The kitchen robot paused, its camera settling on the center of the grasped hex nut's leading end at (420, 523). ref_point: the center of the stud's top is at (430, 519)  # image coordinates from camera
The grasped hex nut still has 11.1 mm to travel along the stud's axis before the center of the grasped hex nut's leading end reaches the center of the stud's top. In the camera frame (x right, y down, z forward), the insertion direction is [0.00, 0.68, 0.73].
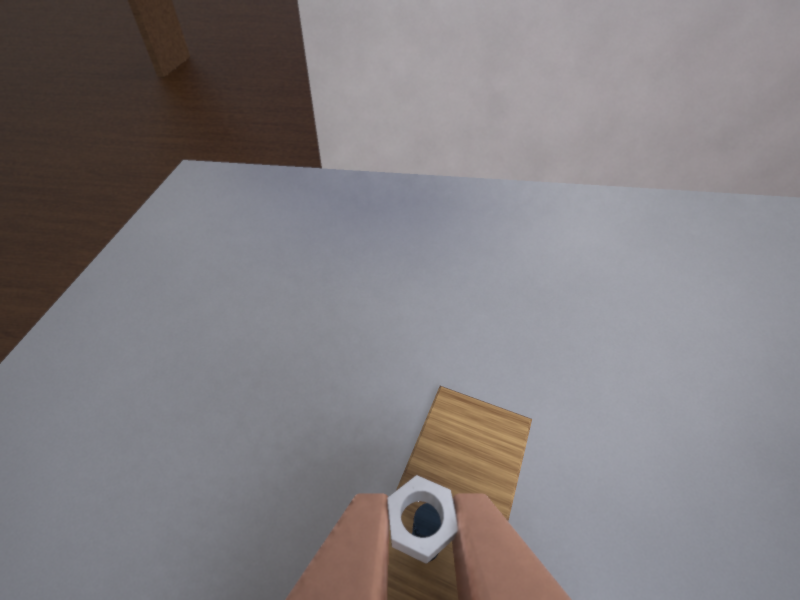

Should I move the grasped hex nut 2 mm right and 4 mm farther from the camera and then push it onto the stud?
Yes. It's already straight, so go ahead.
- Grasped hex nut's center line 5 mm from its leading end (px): (421, 516)
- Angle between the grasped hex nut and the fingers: 63 degrees
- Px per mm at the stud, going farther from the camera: 4.6
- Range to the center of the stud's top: 11.2 cm
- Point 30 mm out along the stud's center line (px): (439, 469)
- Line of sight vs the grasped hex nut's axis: 14 degrees
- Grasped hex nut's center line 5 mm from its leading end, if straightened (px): (421, 515)
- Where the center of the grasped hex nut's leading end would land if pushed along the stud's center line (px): (418, 537)
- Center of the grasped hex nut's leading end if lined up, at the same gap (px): (433, 504)
